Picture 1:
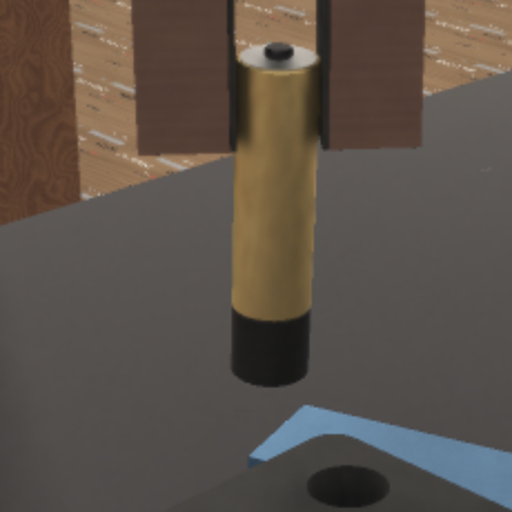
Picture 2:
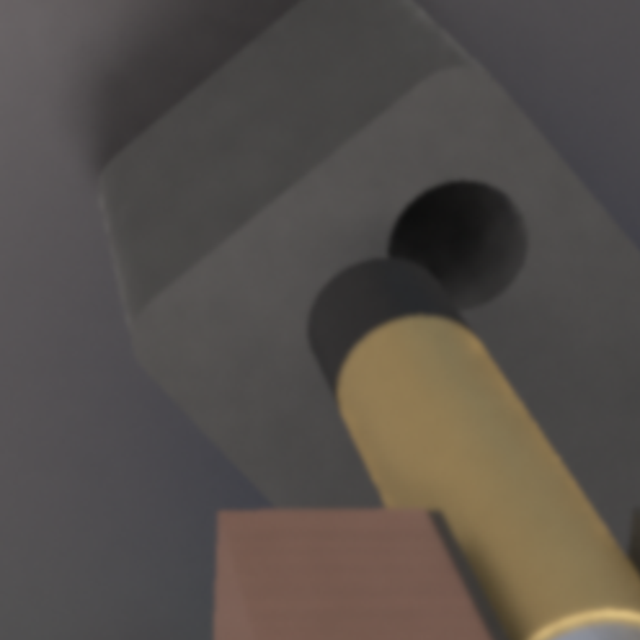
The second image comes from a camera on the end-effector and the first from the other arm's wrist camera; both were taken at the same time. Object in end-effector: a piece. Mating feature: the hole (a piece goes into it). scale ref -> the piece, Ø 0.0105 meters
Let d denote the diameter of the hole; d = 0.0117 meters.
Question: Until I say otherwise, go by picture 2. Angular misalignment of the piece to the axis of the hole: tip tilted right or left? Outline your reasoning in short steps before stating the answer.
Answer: Tip at (377, 321)
30 mm back along its center line: (508, 549)
If it were straight, that would be at (493, 530)
The difference has a component of 16.9 px right
At about 17.4 px/mm, that's 16.9 / 17.4 = 1.0 mm
Its rear end leans asin(1.0 / 30) = 2° that way, so its tip points left
=> left
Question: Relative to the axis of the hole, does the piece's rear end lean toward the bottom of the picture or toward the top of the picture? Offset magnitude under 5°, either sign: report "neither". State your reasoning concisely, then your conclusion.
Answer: Tip at (377, 321)
30 mm back along its center line: (508, 549)
If it were straight, that would be at (493, 530)
The difference has a component of 18.8 px toward the bottom of the picture
At about 15.5 px/mm, that's 18.8 / 15.5 = 1.2 mm
Its rear end leans asin(1.2 / 30) = 2° that way, so its tip points toward the top of the picture
=> neither
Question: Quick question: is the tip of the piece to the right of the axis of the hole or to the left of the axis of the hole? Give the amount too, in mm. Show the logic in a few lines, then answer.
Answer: Tip at (377, 321), hole at (457, 246)
Gap along the axis ≈ 17.9 mm
Pushed straight in, it lands at (329, 234)
Its miss has a component of 129.6 px left
Scale that way ≈ 12.09 px/mm
Offset = 129.6 / 12.09 = 10.7 mm
=> 10.7 mm left
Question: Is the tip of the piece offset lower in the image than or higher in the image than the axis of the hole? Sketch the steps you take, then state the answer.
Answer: Tip at (377, 321), hole at (457, 246)
Gap along the axis ≈ 17.9 mm
Pushed straight in, it lands at (329, 234)
Its miss has a component of 12.4 px toward the top of the picture
Scale that way ≈ 11.36 px/mm
Offset = 12.4 / 11.36 = 1.1 mm
=> higher
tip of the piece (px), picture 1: (269, 370)
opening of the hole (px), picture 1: (348, 486)
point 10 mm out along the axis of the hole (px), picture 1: (348, 422)
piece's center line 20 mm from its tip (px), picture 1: (273, 234)
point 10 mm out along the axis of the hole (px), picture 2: (492, 293)
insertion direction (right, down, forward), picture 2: [-0.01, -0.31, 0.95]
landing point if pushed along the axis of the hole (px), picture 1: (270, 484)
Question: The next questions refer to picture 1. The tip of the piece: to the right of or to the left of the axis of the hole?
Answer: left
